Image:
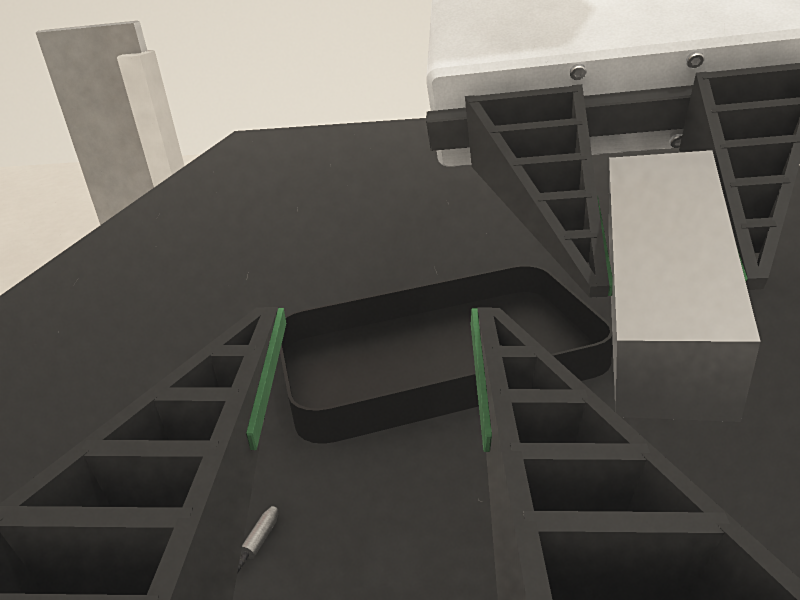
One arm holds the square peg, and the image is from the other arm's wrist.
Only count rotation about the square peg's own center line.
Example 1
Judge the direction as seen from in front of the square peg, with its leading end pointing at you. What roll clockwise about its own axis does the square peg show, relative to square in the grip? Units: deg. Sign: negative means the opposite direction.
-3
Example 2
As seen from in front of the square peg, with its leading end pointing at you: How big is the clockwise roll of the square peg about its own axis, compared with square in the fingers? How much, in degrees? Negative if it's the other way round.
-3
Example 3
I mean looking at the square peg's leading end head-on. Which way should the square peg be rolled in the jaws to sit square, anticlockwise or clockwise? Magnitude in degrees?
Clockwise, 3 deg
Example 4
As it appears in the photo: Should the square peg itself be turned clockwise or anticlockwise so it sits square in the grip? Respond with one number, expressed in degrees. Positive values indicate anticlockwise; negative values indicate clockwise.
-3
